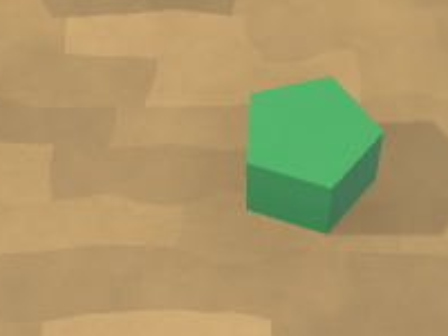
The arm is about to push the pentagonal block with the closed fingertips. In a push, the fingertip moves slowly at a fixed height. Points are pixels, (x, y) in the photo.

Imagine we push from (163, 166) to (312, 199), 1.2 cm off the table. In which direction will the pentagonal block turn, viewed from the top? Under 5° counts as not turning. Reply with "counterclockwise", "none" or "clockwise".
counterclockwise
